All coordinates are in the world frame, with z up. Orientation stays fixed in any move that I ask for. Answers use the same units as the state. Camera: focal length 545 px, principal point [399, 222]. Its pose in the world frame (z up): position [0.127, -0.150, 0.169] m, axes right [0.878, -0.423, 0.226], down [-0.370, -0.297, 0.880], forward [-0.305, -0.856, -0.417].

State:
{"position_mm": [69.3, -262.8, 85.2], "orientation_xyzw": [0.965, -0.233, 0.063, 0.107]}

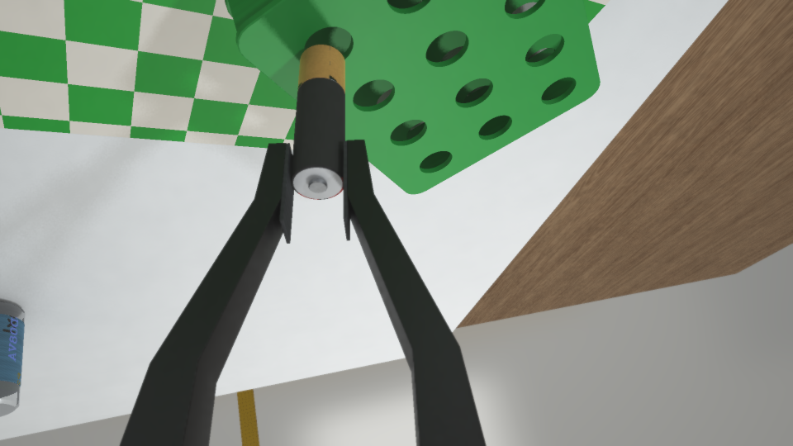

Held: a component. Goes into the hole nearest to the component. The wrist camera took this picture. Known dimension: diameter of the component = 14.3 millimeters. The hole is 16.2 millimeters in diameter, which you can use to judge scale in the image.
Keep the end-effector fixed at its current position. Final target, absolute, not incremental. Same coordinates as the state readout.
[69.3, -262.8, 85.2]
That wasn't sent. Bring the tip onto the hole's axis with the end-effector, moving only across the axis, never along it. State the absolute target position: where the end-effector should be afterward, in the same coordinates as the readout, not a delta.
[73.1, -262.6, 84.8]
